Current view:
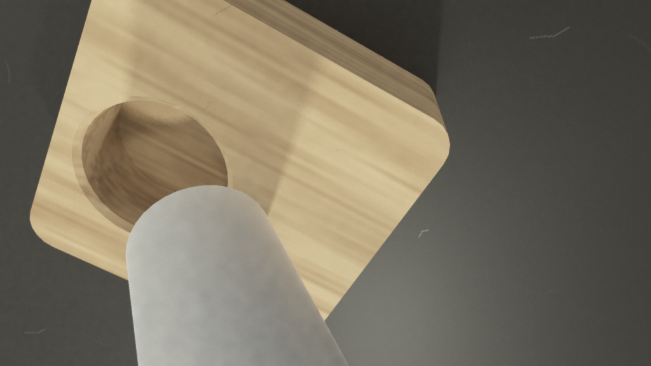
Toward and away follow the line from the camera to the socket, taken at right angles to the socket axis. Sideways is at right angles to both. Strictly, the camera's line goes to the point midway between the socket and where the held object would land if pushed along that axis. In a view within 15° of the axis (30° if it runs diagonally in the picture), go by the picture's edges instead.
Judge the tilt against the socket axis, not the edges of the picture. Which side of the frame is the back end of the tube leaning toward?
Right

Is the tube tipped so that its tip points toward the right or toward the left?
Its tip points toward the left.

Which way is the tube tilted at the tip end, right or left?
Left

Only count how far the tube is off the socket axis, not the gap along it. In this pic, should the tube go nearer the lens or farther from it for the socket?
Nearer

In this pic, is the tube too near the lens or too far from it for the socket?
Too far

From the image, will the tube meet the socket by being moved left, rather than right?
Yes

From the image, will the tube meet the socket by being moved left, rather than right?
Yes
